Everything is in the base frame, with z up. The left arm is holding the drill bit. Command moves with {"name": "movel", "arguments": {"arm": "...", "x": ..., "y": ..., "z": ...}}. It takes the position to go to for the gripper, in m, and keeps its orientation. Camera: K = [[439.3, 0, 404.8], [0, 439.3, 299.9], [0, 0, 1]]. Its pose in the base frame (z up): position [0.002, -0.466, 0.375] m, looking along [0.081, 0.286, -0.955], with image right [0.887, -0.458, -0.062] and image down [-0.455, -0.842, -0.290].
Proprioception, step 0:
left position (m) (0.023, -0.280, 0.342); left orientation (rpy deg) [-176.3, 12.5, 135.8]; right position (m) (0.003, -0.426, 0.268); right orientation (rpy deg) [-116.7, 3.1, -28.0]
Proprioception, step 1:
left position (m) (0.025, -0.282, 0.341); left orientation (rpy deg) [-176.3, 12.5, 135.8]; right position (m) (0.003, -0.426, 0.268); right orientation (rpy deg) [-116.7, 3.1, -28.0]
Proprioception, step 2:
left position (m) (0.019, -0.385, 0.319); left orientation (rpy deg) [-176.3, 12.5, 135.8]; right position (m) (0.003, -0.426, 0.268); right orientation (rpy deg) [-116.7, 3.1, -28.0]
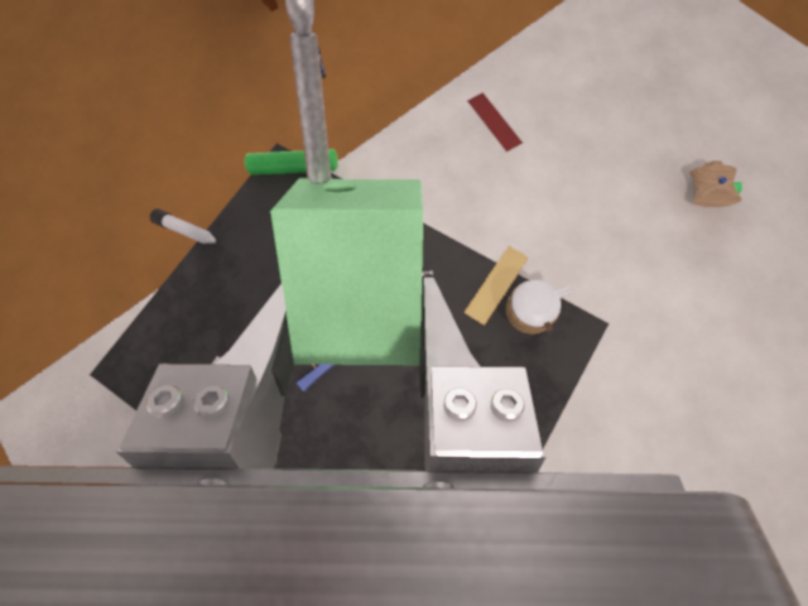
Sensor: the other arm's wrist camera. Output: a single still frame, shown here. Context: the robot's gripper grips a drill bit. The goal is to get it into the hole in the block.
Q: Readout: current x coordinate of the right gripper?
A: 0.003
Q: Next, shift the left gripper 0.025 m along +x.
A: {"name": "movel", "arguments": {"arm": "left", "x": 0.044, "y": -0.385, "z": 0.319}}
